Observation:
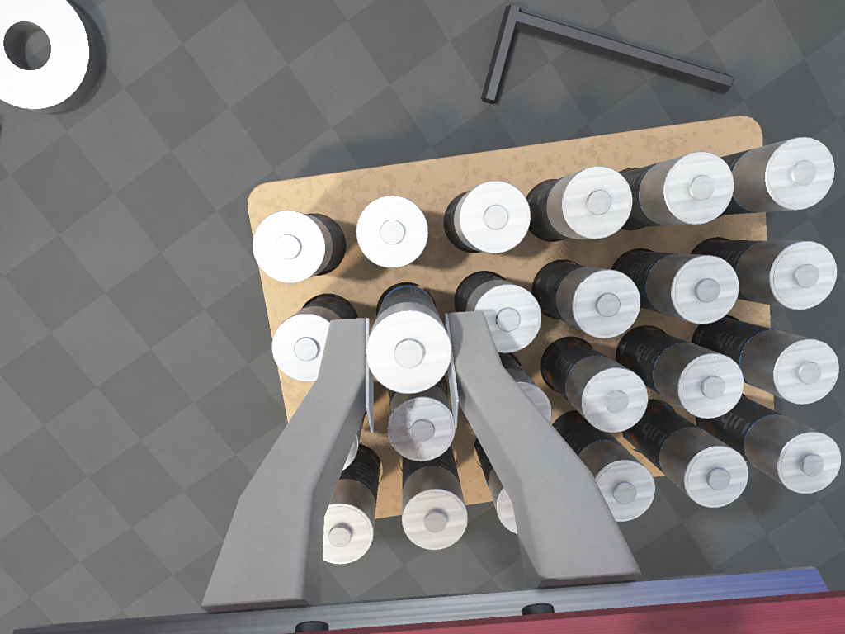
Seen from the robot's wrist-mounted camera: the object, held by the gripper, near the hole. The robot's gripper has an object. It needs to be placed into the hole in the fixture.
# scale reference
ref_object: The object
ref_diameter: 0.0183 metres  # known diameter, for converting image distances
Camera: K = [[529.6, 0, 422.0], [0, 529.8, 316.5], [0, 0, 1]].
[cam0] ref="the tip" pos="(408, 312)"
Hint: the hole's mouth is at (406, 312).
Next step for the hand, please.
It's lined up and straight, so push it straight in.
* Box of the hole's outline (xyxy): [376, 282, 436, 342]
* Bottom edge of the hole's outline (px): (406, 342)
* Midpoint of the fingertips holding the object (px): (408, 330)
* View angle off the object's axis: 8°
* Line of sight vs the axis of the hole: 8°
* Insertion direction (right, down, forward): [-0.04, -0.15, 0.99]
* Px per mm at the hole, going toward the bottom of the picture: 2.9

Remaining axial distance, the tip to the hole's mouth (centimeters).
Can't tell exactly when looking along the axis: about 0.00 to 1.60 cm. A look from the side would help.
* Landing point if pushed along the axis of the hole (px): (407, 311)
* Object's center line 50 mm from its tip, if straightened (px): (409, 341)
